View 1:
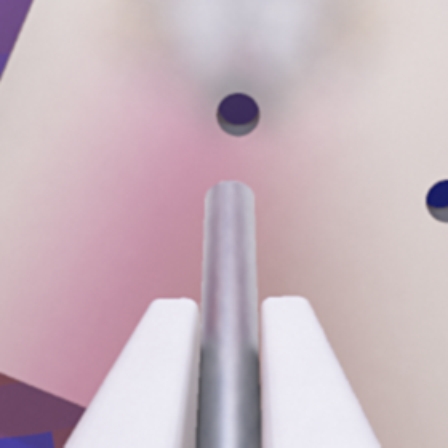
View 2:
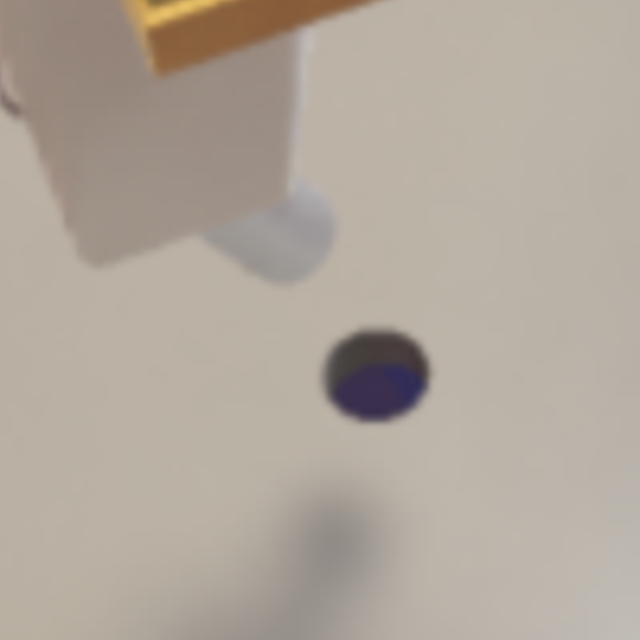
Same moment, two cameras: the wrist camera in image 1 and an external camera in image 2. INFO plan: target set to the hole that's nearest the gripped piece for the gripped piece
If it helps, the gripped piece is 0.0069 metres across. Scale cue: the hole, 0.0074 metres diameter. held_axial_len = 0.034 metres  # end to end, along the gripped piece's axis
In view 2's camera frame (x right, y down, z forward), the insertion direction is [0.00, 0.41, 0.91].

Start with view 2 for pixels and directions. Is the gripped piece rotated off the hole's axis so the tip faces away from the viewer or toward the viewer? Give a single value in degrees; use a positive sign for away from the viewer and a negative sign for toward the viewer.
7
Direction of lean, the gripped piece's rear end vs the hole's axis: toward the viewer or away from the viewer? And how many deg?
toward, 7 degrees
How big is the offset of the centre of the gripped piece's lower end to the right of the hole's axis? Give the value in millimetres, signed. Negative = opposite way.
-3.8
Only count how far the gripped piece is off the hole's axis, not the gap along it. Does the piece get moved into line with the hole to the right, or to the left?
right
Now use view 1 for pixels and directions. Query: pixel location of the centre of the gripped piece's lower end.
(229, 193)
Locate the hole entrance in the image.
(238, 114)
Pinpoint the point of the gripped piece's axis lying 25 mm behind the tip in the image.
(229, 396)
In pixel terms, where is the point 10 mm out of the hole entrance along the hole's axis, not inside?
(236, 140)
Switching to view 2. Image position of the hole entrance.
(376, 375)
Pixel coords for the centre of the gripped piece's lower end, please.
(294, 237)
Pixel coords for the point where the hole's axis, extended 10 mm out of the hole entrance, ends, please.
(363, 298)
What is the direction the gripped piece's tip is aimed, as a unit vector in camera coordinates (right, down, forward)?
[0.38, 0.21, 0.90]
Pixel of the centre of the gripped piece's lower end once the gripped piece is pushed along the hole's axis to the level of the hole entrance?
(320, 384)
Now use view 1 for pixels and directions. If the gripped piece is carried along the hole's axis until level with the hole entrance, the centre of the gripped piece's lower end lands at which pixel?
(233, 136)
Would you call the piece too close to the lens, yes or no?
No
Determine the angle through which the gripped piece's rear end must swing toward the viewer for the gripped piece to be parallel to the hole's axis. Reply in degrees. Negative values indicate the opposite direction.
25
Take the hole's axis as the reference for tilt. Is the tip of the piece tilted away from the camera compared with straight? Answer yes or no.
no
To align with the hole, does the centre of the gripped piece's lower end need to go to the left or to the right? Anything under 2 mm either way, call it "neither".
neither
